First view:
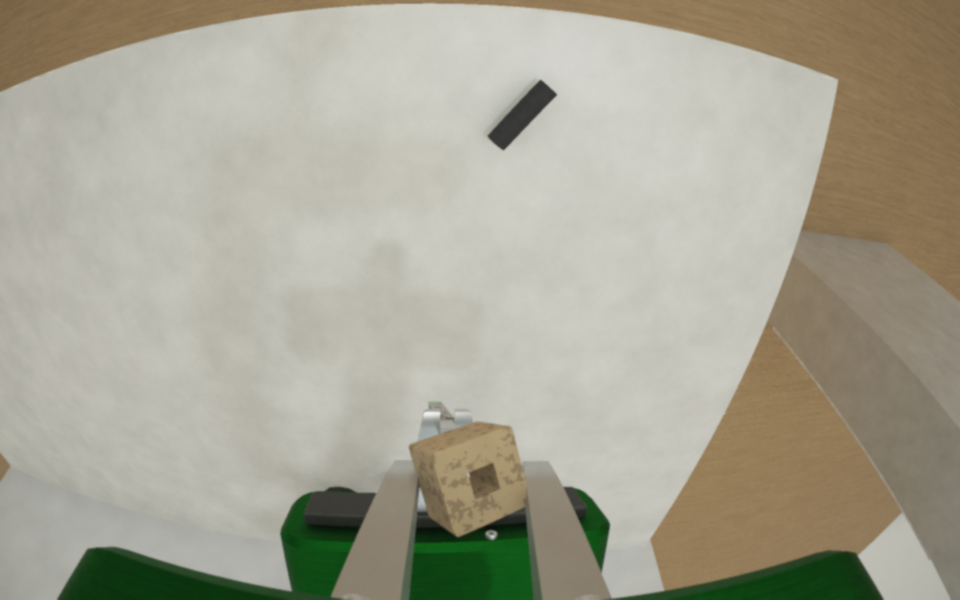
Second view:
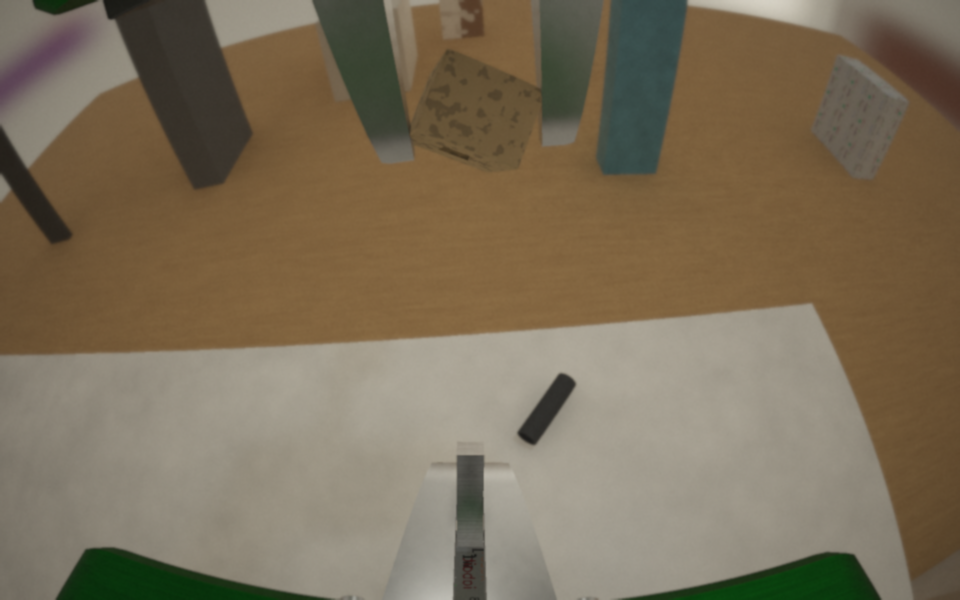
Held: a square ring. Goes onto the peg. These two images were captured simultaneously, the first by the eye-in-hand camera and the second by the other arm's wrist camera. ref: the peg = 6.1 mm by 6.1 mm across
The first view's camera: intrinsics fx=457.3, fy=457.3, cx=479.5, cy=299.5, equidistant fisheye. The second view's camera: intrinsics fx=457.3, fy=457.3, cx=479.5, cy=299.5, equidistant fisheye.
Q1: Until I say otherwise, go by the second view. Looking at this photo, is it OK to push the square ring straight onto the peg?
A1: Not yet. Swing the square ring's tail end 19° to the left, pivoting on its leading end. Roll it 15° clockwise, as seen from its tail end. Move the square ring 3.3 mm to the right. Then guide it straight on.
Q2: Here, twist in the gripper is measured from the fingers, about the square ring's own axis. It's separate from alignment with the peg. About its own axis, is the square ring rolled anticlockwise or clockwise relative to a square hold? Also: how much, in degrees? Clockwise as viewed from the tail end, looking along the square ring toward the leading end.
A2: 16° anticlockwise
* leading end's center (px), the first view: [454, 469]
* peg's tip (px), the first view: [449, 435]
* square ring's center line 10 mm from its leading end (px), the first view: [472, 476]
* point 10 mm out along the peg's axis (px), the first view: [451, 439]
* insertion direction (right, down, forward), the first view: [-0.14, 0.15, 0.98]
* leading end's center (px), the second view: [456, 153]
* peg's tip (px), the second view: [470, 448]
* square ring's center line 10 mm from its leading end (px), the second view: [473, 108]
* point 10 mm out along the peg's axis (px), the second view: [470, 407]
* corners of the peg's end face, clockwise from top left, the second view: [457, 441], [483, 441], [484, 455], [456, 454]
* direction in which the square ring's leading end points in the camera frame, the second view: [-0.33, 0.93, 0.14]
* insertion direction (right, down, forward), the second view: [-0.01, 0.98, 0.18]
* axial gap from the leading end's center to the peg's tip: 62.5 mm
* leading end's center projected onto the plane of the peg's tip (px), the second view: [455, 447]
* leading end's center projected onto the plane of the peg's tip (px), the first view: [440, 434]
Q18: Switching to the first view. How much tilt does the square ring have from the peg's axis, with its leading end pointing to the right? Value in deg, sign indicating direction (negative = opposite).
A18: -19
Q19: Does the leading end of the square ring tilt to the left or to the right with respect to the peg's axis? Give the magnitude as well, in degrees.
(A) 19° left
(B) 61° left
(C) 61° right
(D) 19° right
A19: A
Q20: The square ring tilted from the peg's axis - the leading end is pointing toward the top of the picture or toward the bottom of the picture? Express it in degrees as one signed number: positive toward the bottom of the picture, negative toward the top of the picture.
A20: 2
